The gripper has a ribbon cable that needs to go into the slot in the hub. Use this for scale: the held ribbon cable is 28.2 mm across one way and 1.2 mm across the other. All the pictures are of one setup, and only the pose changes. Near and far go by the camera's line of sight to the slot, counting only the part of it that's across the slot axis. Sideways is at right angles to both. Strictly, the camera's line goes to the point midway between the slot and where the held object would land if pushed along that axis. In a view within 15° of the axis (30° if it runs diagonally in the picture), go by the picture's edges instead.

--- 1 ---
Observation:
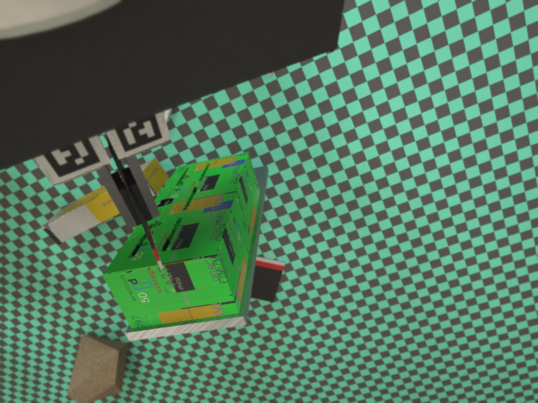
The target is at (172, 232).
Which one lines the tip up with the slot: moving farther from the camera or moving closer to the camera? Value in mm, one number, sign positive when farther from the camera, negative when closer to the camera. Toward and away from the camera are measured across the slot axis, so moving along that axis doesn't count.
17
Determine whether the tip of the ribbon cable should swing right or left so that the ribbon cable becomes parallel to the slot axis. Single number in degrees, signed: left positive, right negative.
-1
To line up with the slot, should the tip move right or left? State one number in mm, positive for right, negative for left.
9
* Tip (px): (155, 249)
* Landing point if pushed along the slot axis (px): (159, 257)

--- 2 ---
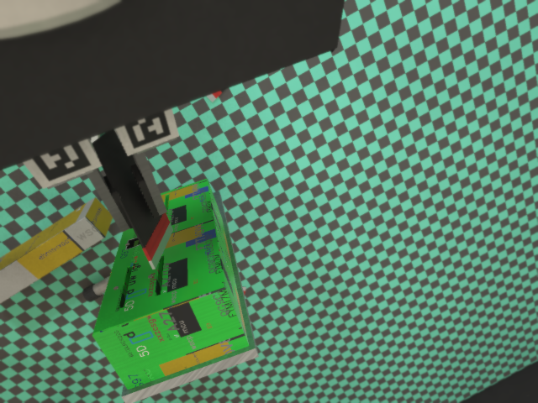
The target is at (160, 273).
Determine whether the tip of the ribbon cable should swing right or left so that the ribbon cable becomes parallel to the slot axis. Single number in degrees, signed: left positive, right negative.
0
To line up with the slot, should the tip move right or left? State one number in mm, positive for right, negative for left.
-6
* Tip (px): (163, 248)
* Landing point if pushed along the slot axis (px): (173, 269)

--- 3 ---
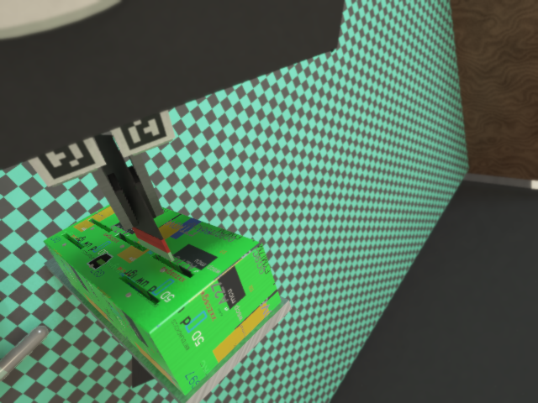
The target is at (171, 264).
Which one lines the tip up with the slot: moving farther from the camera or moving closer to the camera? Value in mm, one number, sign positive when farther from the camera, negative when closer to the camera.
-11
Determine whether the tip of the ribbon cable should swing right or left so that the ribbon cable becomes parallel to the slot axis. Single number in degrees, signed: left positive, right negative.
1
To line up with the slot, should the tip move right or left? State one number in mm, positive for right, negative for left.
3
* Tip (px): (156, 252)
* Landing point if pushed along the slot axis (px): (158, 255)

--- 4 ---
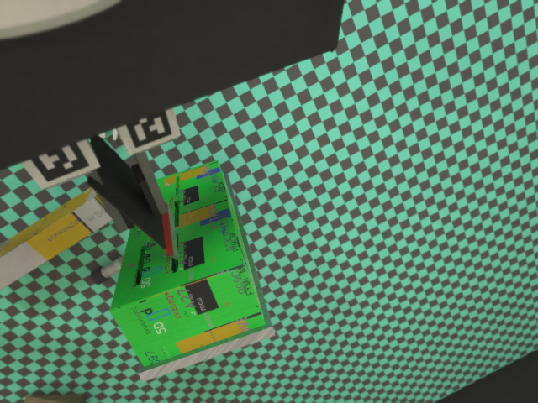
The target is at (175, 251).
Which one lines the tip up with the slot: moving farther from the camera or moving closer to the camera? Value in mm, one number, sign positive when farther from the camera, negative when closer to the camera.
-5
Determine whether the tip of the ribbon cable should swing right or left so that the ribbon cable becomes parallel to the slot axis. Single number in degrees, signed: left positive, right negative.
16
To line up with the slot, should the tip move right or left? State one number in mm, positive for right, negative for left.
-3
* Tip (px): (174, 233)
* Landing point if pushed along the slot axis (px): (178, 243)

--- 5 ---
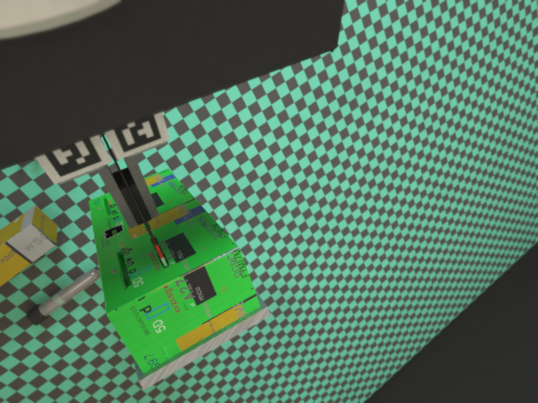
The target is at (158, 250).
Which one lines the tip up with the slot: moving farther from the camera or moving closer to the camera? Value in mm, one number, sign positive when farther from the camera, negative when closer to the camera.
0
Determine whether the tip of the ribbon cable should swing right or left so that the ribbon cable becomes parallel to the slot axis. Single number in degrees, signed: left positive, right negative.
0
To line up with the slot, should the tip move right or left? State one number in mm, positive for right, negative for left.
0
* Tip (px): (158, 250)
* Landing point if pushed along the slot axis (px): (158, 250)
